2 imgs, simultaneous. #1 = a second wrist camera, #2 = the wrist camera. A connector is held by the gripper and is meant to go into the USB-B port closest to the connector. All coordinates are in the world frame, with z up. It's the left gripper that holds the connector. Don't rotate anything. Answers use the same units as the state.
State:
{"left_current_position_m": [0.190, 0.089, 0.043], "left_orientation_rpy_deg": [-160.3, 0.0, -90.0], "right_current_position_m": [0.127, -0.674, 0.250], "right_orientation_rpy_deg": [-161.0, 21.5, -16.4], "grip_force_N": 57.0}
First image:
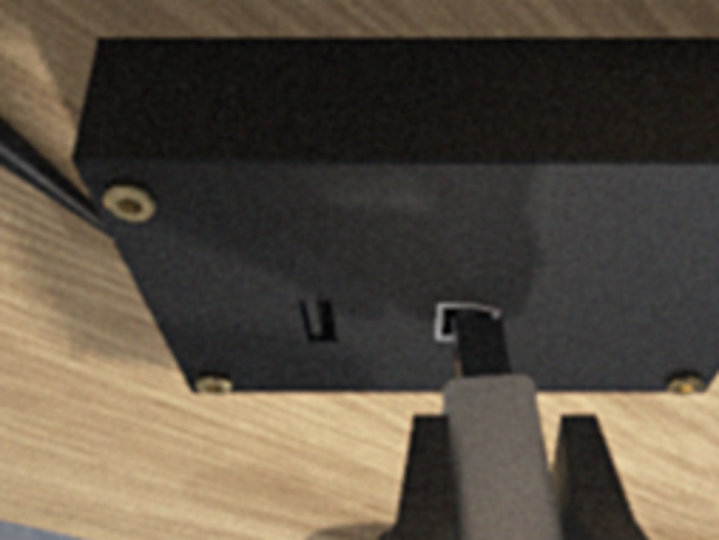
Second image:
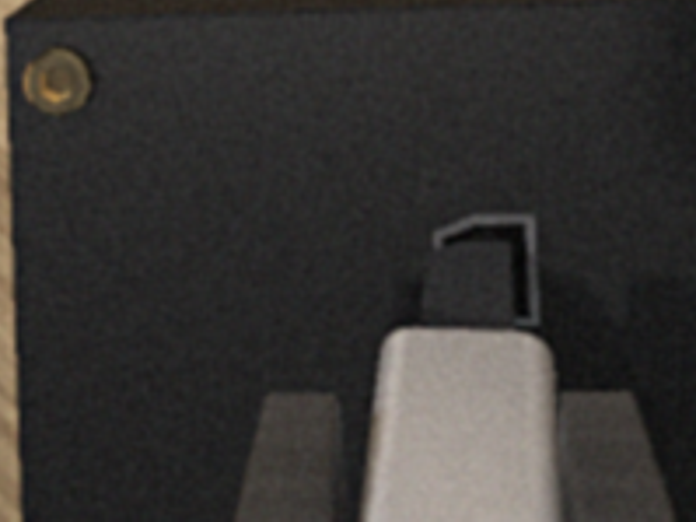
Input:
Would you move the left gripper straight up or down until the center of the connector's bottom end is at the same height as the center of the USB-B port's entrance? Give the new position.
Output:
[0.190, 0.089, 0.041]
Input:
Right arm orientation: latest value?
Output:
[-161.0, 21.5, -16.4]
